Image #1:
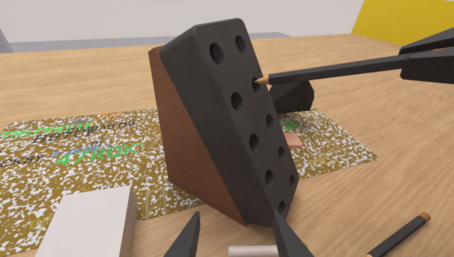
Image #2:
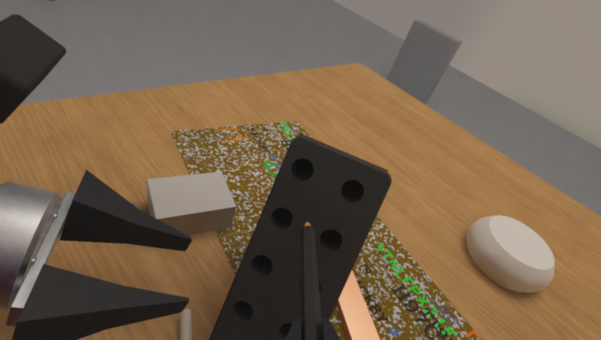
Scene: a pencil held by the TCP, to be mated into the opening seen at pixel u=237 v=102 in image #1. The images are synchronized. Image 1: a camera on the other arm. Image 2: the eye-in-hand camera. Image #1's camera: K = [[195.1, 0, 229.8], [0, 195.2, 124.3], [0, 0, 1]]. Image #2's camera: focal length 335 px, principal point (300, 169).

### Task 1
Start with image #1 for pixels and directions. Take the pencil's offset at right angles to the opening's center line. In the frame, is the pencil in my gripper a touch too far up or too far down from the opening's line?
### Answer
up
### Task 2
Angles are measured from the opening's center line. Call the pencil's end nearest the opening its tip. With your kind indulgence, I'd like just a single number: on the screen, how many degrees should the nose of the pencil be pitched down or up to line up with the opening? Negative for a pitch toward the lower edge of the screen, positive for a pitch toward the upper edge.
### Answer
-9°
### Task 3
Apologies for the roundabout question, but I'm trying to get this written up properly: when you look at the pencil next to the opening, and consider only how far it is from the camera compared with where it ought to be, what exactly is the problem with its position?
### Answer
It's too far from the camera
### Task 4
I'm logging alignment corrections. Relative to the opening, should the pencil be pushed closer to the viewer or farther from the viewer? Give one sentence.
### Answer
It should be pushed closer to the viewer.
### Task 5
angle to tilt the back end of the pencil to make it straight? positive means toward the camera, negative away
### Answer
+13°
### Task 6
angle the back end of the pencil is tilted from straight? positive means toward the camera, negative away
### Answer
-13°
